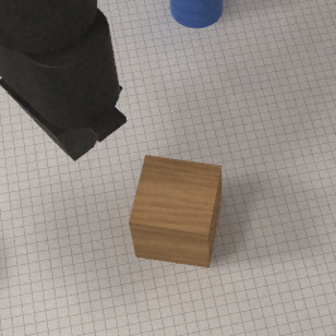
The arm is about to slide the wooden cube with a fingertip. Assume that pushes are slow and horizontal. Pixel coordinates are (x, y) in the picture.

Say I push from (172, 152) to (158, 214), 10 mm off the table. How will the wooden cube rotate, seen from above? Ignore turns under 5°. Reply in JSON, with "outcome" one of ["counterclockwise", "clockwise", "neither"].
{"outcome": "counterclockwise"}
